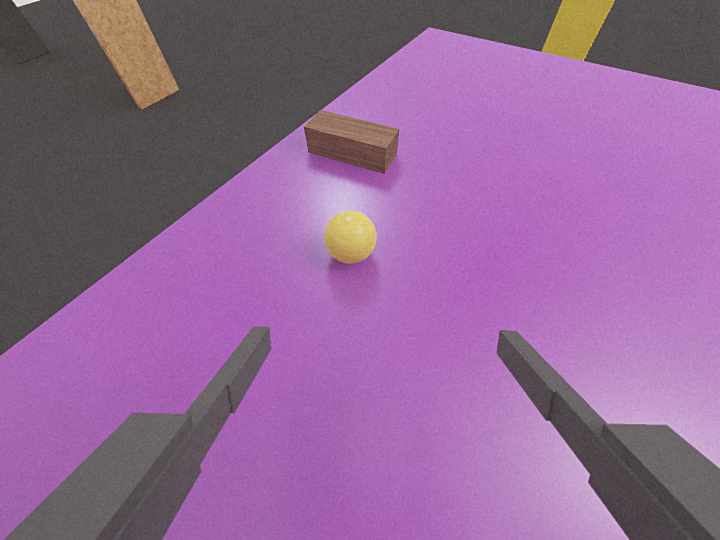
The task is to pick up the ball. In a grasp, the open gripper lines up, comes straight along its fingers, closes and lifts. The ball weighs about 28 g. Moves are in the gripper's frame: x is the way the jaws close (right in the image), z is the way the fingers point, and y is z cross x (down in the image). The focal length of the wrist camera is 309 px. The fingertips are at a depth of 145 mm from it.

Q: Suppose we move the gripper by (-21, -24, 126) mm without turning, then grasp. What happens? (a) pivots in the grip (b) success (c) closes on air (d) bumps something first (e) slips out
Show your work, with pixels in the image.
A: Open fingertips: (289, 238) and (415, 239)
Their height above the table: 26 mm
Way in: clear.
The fingers overlap it by 16 mm from their tips.
Width at the pads: 42 mm
Once gripped, the pads press on it about 20° from head-on.
Weight: about 28 g
Center of mass: (350, 237)
The pads can hold that.
Answer: b

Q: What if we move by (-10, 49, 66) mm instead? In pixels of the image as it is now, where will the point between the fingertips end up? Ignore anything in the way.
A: (362, 355)

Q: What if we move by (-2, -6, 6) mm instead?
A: (378, 321)

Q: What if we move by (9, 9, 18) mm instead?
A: (398, 338)

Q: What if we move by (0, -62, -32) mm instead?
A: (391, 213)
